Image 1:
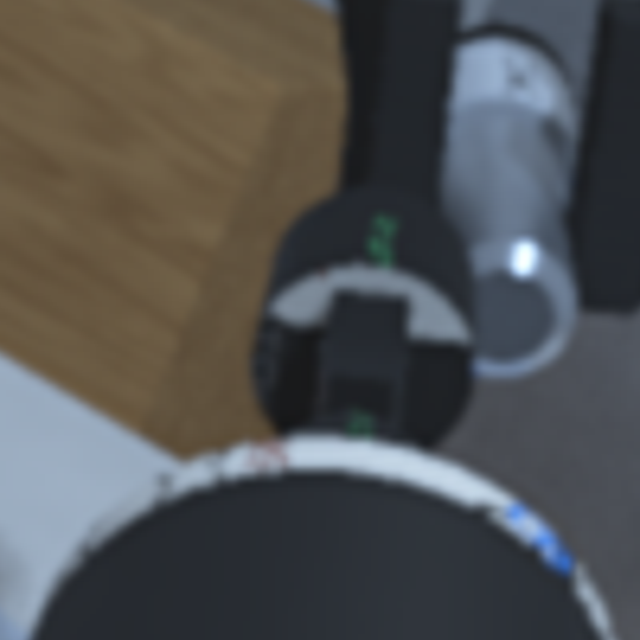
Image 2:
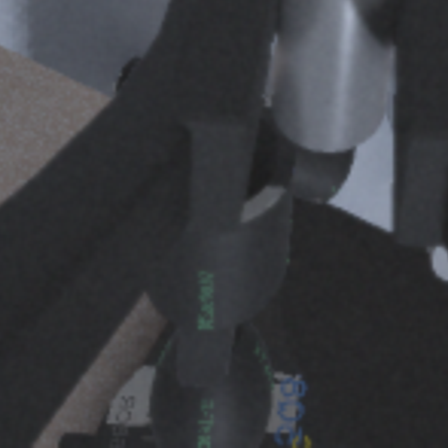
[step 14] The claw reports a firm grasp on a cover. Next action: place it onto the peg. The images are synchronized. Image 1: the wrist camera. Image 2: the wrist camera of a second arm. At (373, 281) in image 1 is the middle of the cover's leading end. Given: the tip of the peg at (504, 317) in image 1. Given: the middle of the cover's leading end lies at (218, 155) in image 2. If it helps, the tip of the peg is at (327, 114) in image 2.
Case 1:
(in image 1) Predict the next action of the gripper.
Shift the cover 12.0 mm right and 4.8 mm away from the camera. Then push it straight on.
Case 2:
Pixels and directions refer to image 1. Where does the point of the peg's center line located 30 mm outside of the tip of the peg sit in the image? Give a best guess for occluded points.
(509, 468)
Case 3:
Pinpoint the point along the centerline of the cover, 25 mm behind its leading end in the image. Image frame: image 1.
(359, 402)
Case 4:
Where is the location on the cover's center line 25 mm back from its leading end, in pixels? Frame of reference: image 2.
(215, 285)
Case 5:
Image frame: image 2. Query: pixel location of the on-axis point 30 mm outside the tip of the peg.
(312, 269)
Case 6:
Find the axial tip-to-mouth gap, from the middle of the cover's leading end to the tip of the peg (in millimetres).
3.8
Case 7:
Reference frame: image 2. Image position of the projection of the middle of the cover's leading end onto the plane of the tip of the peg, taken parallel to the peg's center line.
(219, 133)
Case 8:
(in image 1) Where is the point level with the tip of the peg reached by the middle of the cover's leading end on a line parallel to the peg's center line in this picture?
(375, 265)
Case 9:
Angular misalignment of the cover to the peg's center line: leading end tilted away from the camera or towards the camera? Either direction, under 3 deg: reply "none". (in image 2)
none
